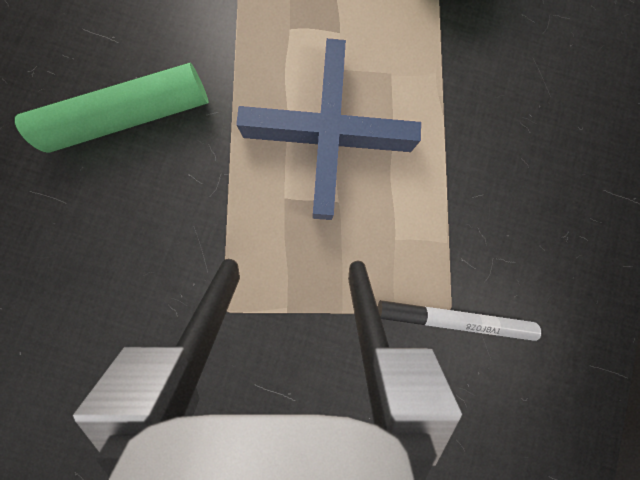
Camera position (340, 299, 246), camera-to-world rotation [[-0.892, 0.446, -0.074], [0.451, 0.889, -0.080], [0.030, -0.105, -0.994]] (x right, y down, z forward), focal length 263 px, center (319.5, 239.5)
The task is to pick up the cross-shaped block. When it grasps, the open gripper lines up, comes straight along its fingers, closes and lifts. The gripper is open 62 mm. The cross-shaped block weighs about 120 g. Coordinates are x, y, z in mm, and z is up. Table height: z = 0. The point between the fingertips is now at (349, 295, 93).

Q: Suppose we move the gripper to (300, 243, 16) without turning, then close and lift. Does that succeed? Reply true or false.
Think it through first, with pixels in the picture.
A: Open fingertips: (289, 190) and (358, 192)
Their height above the table: 16 mm
Way in: clear.
The fingers overlap it by 15 mm from their tips.
Width at the pads: 18 mm
Once gripped, the pads press on it head-on.
Weight: about 120 g
Center of mass: (329, 130)
The pads can hold that.
Answer: true

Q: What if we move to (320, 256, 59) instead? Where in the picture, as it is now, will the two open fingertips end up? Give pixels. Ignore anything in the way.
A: (266, 201) and (352, 203)

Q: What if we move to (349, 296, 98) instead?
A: (238, 270) and (350, 272)
